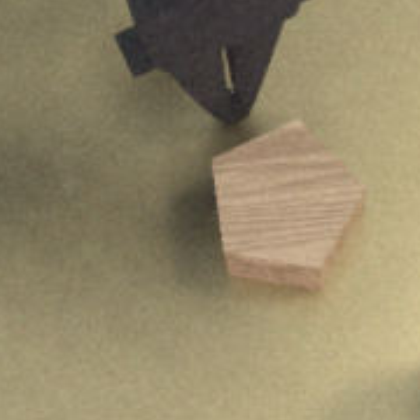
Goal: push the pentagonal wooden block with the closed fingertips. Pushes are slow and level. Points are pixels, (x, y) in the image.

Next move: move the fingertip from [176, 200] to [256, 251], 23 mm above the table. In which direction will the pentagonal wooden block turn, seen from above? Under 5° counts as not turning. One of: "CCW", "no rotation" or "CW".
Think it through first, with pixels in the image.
In the image, it goes mostly right.
The center of mass is at [285, 209].
The push's line passes below the center of mass.
Pushing right, below the center of mass, turns it counterclockwise.
Answer: CCW
